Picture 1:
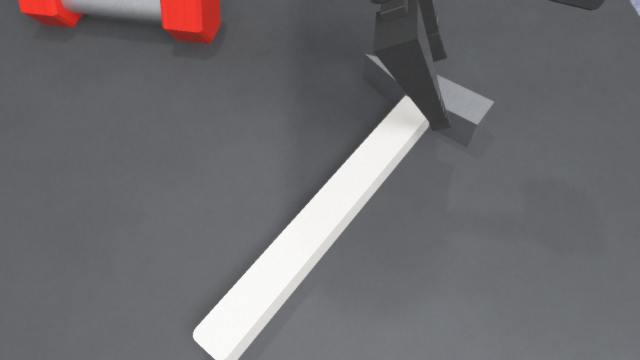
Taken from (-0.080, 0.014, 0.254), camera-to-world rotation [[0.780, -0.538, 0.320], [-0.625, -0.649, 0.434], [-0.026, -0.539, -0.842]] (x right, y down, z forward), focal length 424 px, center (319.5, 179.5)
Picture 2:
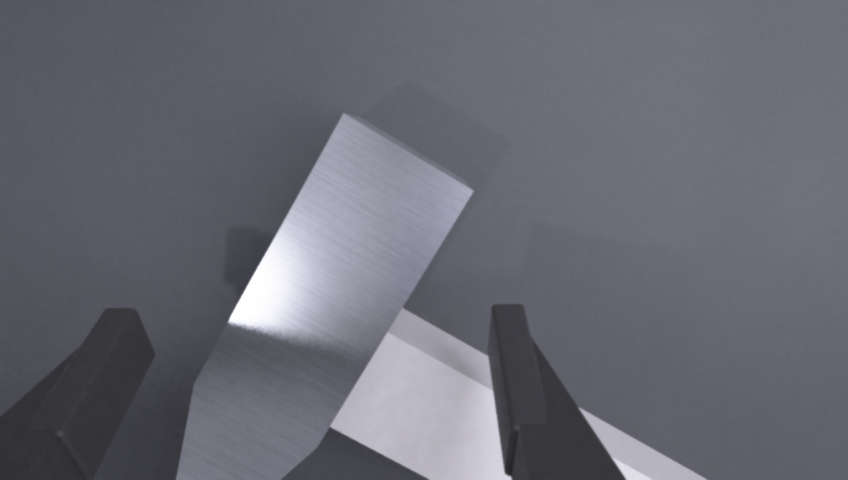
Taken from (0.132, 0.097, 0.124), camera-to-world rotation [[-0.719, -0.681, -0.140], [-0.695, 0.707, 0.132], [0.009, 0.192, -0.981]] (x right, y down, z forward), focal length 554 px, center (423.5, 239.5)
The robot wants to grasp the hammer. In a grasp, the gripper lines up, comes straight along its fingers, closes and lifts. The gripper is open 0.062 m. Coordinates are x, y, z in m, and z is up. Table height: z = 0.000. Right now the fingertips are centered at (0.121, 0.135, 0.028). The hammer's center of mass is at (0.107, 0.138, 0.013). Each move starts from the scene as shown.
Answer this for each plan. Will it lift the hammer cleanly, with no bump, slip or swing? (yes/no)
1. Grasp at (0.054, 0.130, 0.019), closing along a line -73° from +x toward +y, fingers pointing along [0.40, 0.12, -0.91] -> no
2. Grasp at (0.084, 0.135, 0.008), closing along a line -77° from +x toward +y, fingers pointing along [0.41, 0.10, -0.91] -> yes
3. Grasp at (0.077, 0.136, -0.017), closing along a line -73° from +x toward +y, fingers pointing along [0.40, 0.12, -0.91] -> no
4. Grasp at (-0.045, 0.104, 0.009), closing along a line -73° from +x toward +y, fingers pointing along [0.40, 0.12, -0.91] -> no
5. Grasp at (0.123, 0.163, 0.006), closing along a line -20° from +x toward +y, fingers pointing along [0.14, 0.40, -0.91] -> yes
